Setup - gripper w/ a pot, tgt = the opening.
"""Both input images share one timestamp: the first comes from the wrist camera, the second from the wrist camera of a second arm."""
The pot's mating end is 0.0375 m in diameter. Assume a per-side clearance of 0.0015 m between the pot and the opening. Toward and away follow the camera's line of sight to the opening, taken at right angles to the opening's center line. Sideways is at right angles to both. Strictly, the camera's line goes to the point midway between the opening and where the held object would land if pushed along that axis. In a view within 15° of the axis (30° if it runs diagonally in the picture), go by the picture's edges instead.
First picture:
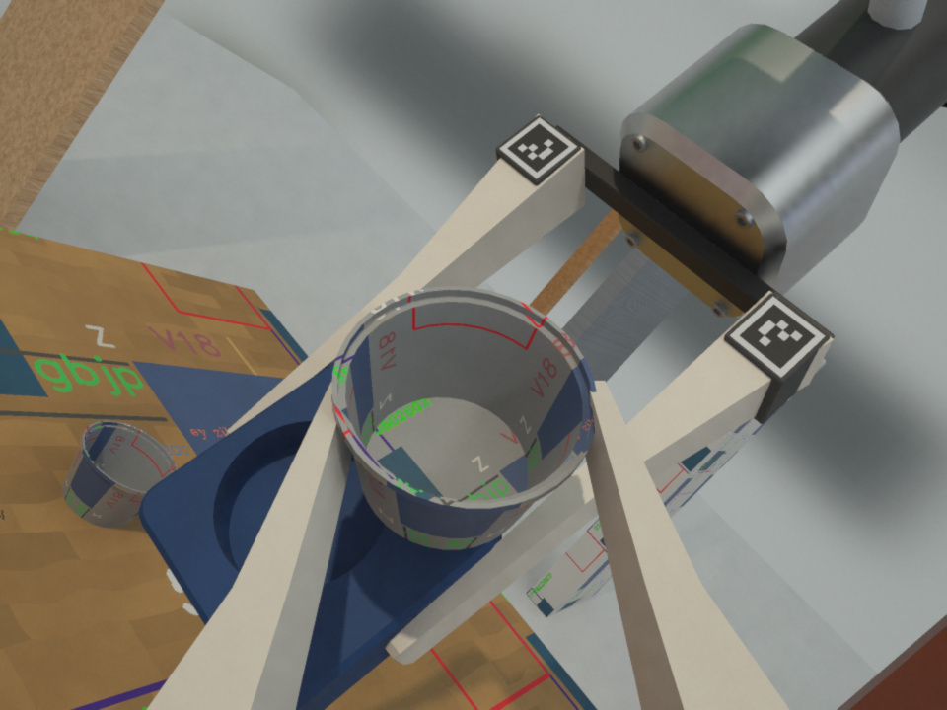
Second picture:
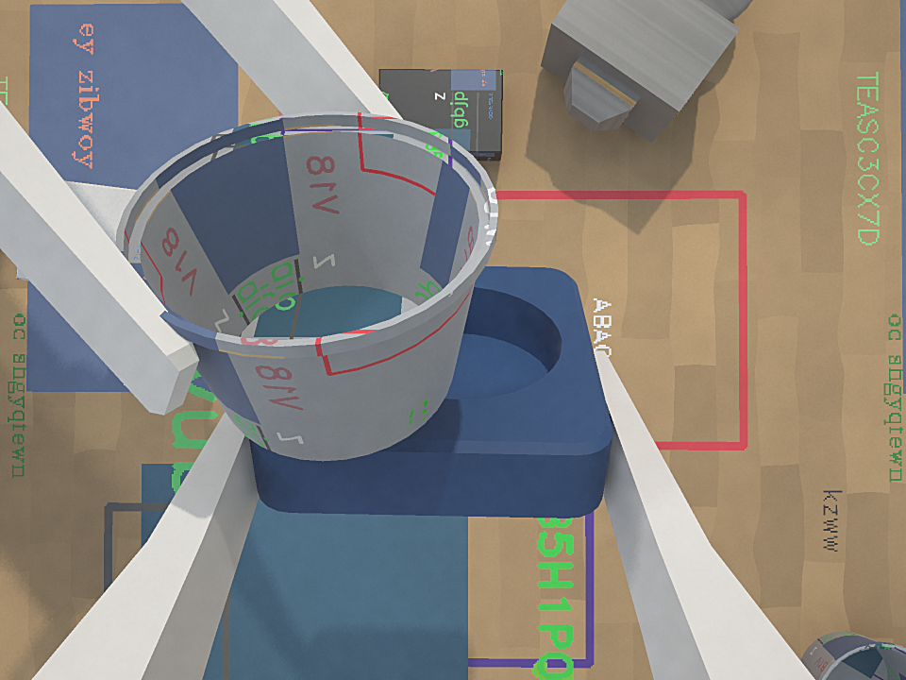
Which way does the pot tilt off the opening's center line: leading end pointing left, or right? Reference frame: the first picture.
Left
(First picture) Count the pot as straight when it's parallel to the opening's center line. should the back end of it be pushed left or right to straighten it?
left
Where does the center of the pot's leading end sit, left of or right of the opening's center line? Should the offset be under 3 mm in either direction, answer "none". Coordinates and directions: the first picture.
Right
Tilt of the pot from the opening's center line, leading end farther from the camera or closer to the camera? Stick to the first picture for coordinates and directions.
Closer
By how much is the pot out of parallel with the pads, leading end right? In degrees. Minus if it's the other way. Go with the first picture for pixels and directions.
-9
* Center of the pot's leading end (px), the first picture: [446, 468]
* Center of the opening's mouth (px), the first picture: [302, 500]
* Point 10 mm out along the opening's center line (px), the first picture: [292, 484]
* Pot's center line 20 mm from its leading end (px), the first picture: [459, 418]
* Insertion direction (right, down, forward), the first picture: [0.04, 0.52, 0.85]
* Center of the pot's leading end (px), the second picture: [337, 364]
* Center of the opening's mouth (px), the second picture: [459, 336]
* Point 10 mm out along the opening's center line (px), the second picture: [460, 293]
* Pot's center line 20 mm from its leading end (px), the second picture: [321, 270]
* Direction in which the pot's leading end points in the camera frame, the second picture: [0.02, 0.70, 0.72]
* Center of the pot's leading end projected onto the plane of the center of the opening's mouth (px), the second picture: [342, 423]
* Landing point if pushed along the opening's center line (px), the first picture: [450, 489]
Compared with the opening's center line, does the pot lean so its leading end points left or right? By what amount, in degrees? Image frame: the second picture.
3° right
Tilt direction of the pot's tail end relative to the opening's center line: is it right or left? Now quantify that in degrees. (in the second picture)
3° left
